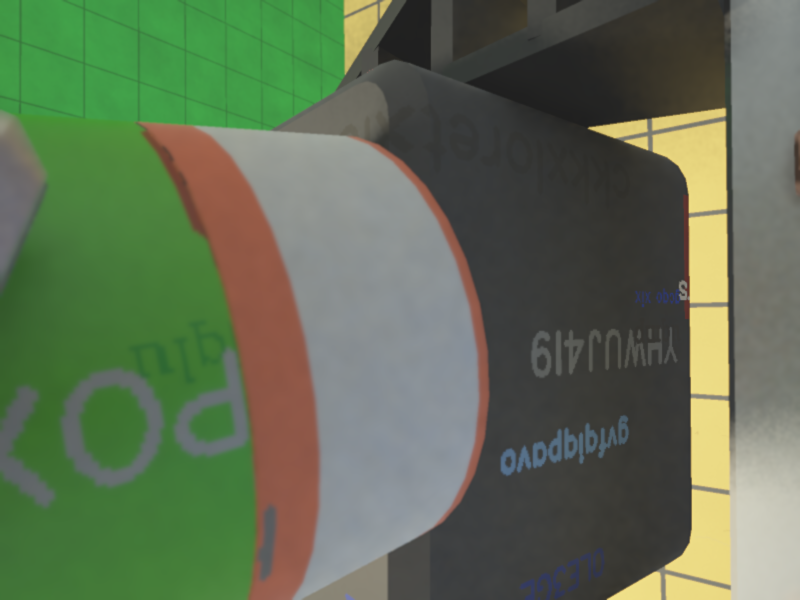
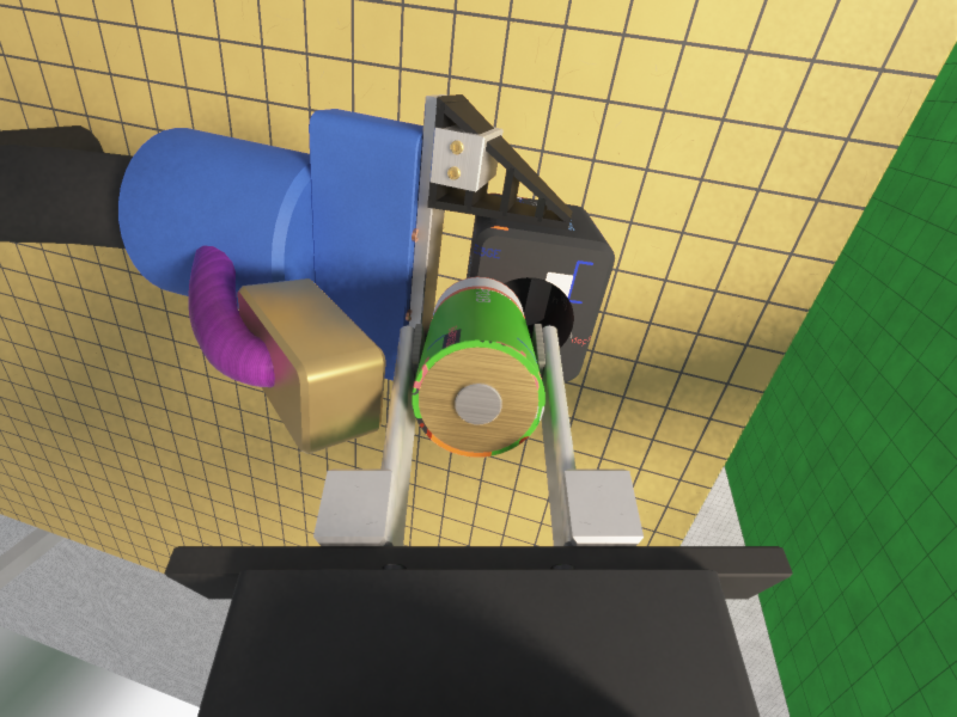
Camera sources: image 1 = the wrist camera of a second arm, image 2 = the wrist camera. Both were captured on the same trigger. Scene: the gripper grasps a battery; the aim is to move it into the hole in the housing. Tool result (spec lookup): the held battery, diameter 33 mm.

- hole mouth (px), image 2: (525, 322)
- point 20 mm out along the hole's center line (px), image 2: (530, 350)
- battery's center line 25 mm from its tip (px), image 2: (478, 347)
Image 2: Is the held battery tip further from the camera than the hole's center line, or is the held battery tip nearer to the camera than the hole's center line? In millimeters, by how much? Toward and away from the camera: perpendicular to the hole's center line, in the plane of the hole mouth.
nearer, 3.6 mm
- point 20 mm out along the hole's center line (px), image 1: (76, 344)
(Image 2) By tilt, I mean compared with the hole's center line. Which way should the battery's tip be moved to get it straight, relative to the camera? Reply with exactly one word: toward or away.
toward
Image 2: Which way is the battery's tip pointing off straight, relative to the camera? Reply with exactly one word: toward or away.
away
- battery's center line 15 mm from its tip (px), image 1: (158, 377)
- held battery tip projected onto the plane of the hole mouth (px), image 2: (478, 317)
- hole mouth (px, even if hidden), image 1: (279, 338)
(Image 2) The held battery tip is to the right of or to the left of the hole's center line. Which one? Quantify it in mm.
left, 17.3 mm
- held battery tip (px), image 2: (478, 321)
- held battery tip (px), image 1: (343, 339)
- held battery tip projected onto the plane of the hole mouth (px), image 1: (369, 338)
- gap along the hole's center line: 2.7 mm
